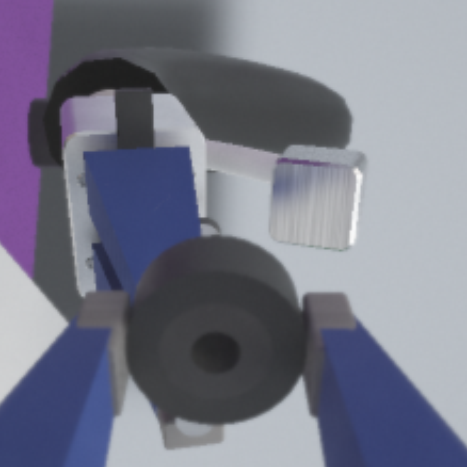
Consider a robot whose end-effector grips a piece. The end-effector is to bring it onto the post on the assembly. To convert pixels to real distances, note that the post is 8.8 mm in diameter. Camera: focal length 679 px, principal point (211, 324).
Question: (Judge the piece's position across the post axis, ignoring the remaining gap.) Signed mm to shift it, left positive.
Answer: 4 mm
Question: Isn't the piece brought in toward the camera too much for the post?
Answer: Yes
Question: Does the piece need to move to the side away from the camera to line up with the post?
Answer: Yes
